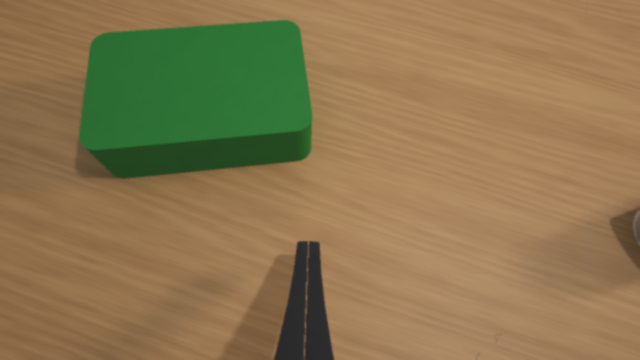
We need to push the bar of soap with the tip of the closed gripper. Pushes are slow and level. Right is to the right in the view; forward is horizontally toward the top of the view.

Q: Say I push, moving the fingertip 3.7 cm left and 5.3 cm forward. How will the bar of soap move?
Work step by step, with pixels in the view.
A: The push goes from (308, 247) to (216, 113).
In the view, it goes mostly up.
The center of mass is at (205, 98). Projected to the push's height, it's at (203, 94).
The push's line passes through the center of mass.
Pushing up, through the center of mass, slides it with almost no turn.
Answer: It slides along with almost no turn.

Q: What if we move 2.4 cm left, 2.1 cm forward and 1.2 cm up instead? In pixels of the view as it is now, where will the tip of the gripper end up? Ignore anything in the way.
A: (238, 176)
